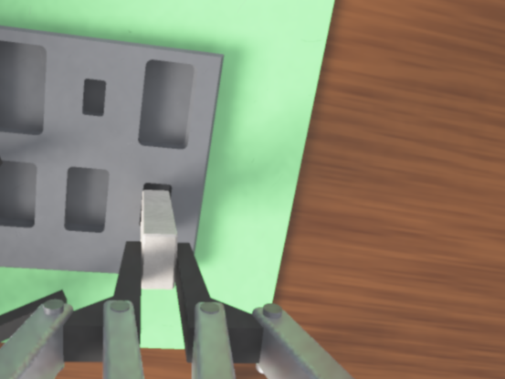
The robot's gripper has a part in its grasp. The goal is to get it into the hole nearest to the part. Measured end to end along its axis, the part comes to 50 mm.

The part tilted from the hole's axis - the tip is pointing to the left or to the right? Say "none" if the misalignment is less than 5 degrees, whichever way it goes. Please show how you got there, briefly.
Tip at (154, 211)
30 mm back along its center line: (157, 238)
If it were straight, that would be at (160, 241)
The difference has a component of 3.4 px to the left
At about 2.84 px/mm, that's 3.4 / 2.84 = 1.2 mm
Its rear end leans asin(1.2 / 30) = 2° that way, so its tip points to the right
Answer: none

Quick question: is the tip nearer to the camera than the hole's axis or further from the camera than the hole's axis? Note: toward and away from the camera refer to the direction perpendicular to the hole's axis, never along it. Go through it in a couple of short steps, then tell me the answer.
Tip at (154, 211), hole at (155, 206)
Gap along the axis ≈ 0.6 mm
Pushed straight in, it lands at (154, 210)
Its miss has a component of 4.6 px further from the camera
Scale that way ≈ 2.26 px/mm
Offset = 4.6 / 2.26 = 2.0 mm
Answer: Further

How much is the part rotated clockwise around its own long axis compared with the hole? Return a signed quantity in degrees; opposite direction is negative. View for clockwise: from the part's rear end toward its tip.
-4
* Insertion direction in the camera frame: [-0.11, -0.29, 0.95]
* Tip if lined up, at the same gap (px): (155, 206)
